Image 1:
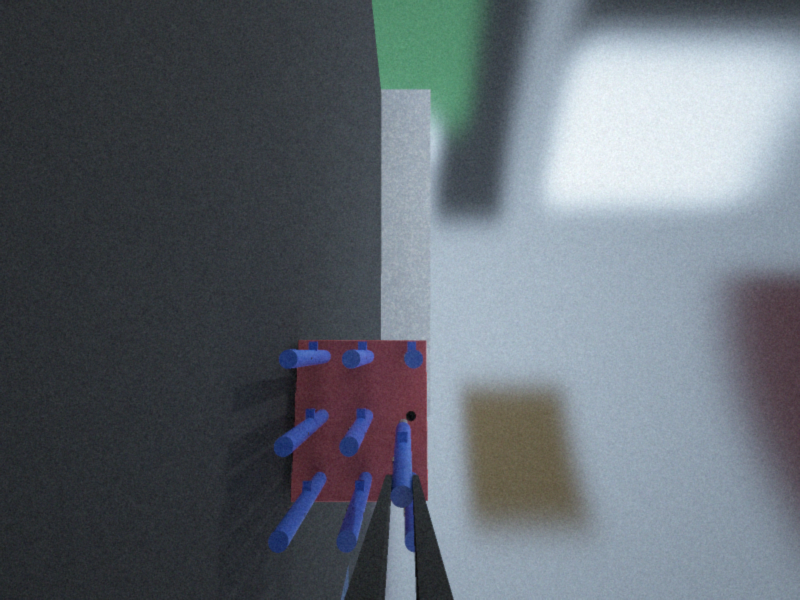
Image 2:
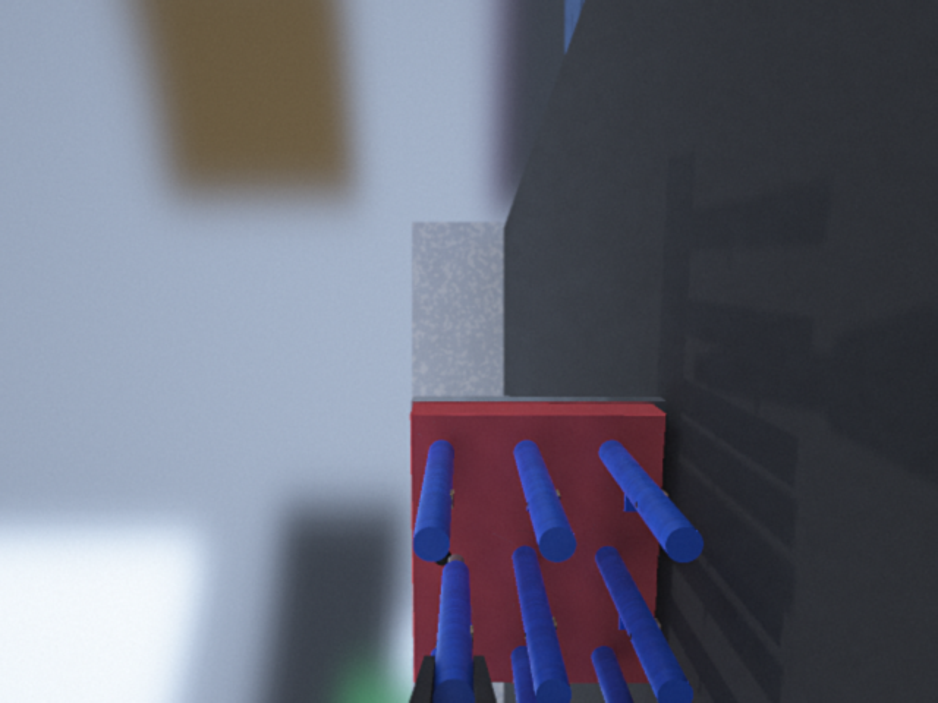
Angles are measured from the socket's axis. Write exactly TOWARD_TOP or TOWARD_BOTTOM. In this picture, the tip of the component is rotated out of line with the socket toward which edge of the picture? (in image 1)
TOWARD_TOP
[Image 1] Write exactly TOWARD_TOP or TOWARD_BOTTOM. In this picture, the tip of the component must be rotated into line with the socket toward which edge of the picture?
TOWARD_BOTTOM
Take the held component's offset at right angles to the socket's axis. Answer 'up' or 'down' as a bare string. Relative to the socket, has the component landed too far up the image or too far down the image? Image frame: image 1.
down
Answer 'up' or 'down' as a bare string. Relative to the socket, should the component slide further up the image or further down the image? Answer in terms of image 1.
up
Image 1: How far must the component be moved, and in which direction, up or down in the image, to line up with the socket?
3 mm up
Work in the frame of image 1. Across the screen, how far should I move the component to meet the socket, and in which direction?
5 mm to the right
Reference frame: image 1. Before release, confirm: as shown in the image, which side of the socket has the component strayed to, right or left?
Left
